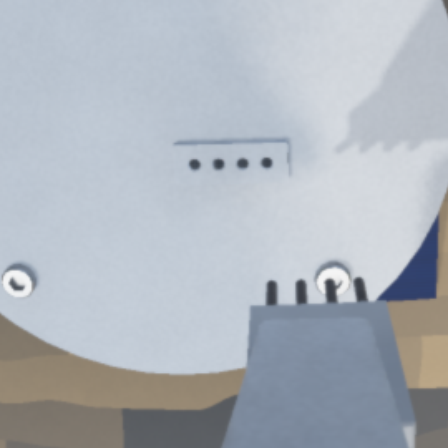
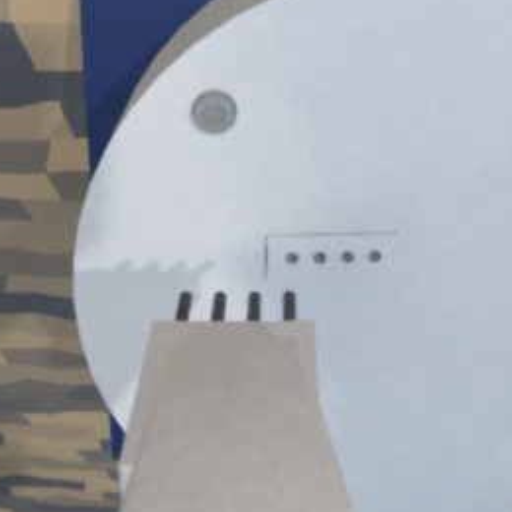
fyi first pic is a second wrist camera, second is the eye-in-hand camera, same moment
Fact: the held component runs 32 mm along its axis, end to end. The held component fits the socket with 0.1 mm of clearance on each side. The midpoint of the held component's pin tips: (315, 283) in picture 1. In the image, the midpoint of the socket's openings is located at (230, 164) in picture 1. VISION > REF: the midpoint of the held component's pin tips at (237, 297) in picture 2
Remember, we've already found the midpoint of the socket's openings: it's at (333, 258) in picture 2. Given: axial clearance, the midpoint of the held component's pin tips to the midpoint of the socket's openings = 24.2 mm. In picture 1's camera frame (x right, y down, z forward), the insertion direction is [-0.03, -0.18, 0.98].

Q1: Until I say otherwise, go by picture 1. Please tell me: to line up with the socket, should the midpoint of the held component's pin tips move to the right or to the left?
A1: left

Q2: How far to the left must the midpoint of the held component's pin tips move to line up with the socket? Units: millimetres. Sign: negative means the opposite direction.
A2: 12

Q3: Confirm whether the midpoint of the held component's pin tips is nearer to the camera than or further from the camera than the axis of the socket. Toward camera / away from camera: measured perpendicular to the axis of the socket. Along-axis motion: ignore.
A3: further

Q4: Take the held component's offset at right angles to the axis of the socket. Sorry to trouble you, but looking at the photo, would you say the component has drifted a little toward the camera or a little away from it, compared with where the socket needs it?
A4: away
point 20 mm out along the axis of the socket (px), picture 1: (222, 218)
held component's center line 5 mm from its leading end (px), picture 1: (317, 303)
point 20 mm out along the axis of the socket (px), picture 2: (342, 336)
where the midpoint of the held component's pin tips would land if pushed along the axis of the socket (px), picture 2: (244, 207)
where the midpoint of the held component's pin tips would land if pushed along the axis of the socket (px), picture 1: (308, 208)
